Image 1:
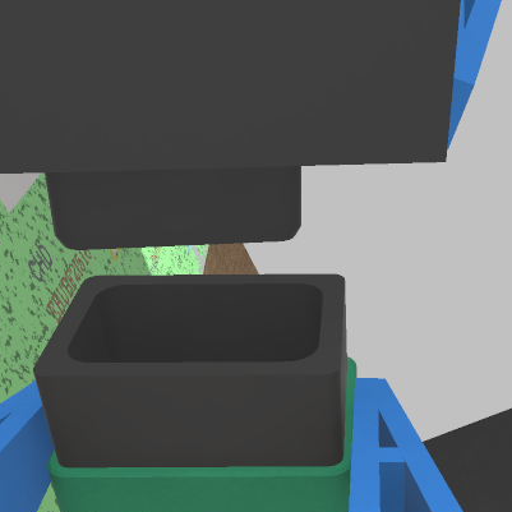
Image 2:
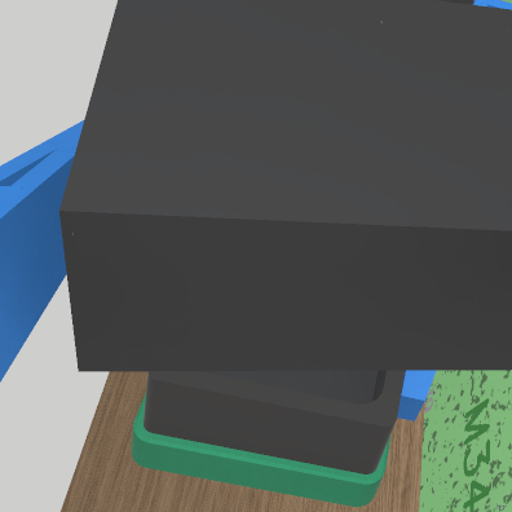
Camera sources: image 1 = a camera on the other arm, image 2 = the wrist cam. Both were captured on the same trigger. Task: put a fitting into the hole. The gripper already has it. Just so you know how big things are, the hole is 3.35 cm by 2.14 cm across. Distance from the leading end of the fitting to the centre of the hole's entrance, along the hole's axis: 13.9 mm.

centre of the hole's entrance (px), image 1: (201,320)
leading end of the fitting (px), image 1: (180,220)
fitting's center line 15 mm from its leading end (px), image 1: (171,105)
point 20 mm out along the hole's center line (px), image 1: (182,183)
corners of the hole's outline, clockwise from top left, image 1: (101,284), (324,283), (317,361), (59,363)
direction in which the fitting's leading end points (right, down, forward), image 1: [-0.04, 0.85, 0.53]
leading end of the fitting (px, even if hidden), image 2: (312,295)
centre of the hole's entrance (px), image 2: (292,333)
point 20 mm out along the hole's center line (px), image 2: (312,256)
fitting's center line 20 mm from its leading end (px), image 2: (327,211)
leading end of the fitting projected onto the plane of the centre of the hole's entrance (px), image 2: (298,348)
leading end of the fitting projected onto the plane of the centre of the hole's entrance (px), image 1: (193,311)

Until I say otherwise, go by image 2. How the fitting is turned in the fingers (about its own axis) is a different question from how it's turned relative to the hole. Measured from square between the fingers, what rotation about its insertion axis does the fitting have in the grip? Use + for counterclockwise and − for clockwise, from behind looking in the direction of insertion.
10°

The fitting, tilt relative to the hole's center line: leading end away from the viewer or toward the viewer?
away

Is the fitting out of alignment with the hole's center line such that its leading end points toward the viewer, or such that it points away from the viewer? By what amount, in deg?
3 degrees away

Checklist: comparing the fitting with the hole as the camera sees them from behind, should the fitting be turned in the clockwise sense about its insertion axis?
Yes

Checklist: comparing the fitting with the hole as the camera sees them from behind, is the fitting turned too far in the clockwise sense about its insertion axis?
No

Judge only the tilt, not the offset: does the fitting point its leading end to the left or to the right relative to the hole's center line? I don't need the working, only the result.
right

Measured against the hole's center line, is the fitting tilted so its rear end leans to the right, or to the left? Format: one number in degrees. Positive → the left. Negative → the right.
+3

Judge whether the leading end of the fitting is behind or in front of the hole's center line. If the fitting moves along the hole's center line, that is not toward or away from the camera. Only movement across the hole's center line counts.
in front

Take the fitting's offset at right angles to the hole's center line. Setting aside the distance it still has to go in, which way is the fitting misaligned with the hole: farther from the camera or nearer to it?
Nearer

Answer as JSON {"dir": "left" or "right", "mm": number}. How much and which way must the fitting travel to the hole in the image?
{"dir": "left", "mm": 2}

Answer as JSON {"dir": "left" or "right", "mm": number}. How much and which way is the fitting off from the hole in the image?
{"dir": "right", "mm": 2}

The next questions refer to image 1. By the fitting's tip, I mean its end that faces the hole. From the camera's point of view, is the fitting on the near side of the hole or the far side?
The far side.

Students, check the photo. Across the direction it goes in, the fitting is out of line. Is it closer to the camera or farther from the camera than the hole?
Farther
